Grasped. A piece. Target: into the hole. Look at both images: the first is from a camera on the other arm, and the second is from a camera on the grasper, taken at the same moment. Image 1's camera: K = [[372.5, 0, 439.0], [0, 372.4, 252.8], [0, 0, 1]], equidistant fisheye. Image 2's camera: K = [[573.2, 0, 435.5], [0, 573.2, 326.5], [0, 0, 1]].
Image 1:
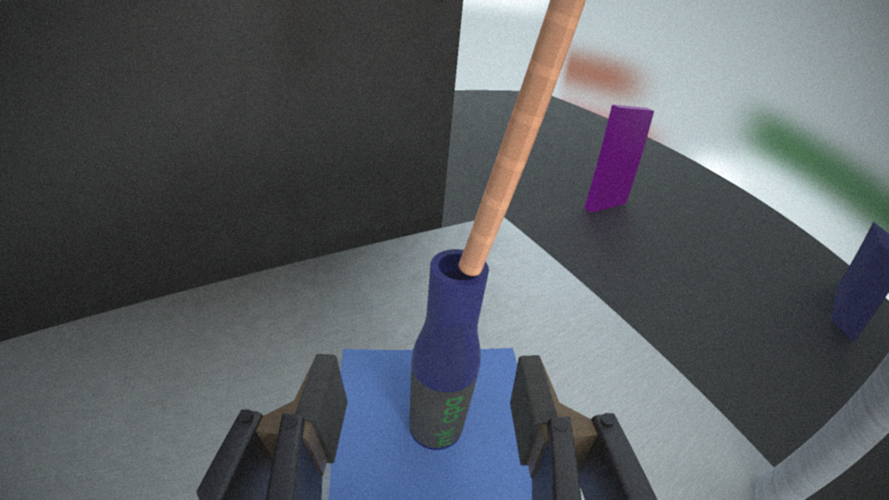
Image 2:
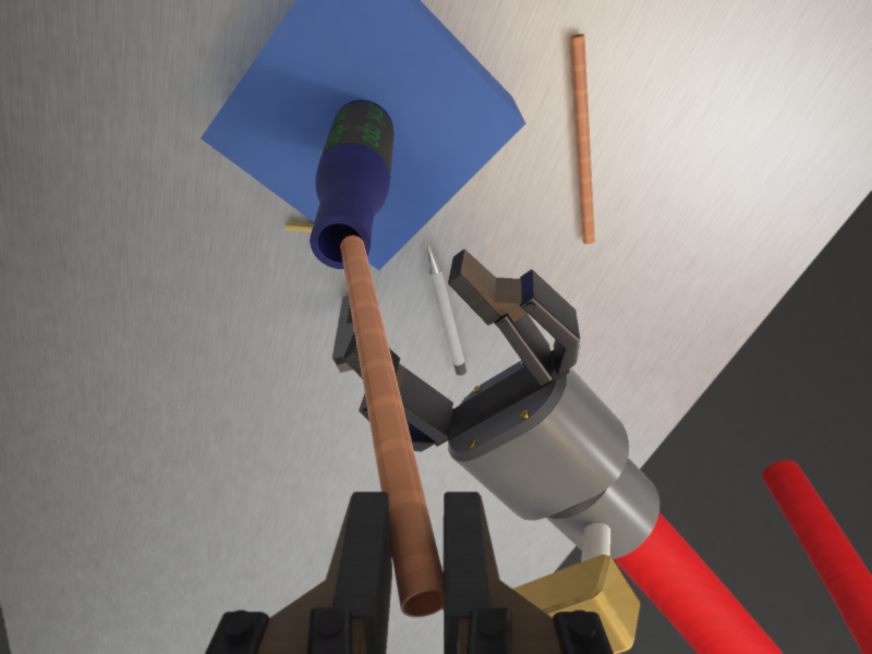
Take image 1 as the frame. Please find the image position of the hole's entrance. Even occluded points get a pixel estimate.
(459, 266)
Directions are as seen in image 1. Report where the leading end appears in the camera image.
(470, 267)
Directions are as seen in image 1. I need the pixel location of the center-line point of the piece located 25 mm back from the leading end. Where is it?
(488, 220)
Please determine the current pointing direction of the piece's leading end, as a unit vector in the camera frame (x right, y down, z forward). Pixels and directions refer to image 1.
[-0.22, 0.72, 0.65]
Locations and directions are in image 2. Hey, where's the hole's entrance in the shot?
(340, 243)
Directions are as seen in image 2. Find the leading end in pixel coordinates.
(352, 246)
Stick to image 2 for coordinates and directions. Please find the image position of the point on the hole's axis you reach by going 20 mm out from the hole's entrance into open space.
(335, 268)
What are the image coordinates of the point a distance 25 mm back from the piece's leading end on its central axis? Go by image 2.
(358, 276)
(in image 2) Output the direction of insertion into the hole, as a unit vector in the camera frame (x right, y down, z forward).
[-0.03, -0.60, 0.80]
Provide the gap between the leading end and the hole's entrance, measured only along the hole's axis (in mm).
2.7 mm
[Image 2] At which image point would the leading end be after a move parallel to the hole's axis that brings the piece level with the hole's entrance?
(353, 243)
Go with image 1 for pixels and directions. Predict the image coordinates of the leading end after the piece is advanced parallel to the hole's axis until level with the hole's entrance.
(469, 272)
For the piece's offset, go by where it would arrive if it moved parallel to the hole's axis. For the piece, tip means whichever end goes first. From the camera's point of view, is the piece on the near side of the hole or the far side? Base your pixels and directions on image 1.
The near side.
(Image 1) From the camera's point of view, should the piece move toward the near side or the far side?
Toward the far side.
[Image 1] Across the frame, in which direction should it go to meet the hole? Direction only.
left
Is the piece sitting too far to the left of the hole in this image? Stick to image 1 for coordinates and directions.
No
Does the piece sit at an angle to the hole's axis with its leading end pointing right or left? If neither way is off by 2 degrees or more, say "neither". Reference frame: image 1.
Left
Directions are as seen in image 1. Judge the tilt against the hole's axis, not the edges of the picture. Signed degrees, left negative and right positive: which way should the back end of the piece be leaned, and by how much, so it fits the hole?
-9°
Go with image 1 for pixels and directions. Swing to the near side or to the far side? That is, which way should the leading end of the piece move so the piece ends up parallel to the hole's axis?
Near side
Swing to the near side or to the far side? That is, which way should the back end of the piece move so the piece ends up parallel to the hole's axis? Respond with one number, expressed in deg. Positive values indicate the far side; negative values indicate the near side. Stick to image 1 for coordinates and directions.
+5
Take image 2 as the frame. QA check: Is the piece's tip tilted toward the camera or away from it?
The tip is tilted 4° away from the camera.
